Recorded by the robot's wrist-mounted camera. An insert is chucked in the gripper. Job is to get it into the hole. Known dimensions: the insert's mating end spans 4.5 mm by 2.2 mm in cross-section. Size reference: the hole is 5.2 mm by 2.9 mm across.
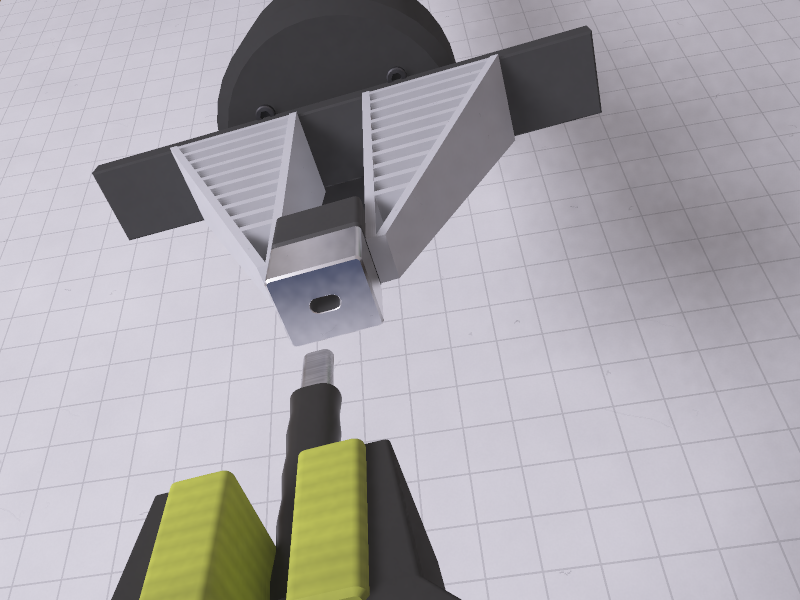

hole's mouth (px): [325, 304]
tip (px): [318, 356]
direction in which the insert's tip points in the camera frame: [-0.06, -0.54, 0.84]
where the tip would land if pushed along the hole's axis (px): [322, 296]

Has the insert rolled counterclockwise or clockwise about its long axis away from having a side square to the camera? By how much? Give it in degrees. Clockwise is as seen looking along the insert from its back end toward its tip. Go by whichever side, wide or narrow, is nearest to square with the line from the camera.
counterclockwise, 22°

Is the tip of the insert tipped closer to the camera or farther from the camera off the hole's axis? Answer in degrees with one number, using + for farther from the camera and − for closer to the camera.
0

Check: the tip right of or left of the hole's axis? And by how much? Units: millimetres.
left, 0.5 mm

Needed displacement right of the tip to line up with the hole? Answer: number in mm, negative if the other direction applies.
0.5

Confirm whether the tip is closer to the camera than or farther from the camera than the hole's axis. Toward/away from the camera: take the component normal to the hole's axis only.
closer

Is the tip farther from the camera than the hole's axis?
no
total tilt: 0°
